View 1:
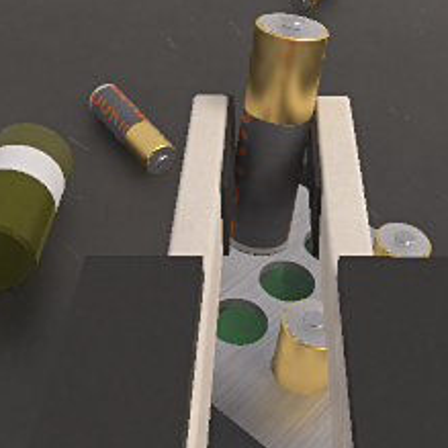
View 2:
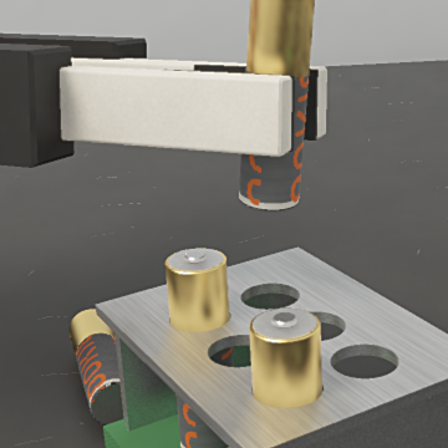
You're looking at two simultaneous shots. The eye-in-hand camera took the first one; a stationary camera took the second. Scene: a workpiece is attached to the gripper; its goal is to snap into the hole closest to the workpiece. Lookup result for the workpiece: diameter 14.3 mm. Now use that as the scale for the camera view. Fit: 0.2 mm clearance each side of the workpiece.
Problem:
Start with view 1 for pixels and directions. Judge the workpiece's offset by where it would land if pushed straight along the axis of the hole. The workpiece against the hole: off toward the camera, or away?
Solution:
away

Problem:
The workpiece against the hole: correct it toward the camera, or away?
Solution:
toward the camera

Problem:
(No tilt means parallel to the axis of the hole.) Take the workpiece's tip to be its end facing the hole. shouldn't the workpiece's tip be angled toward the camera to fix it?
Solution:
no
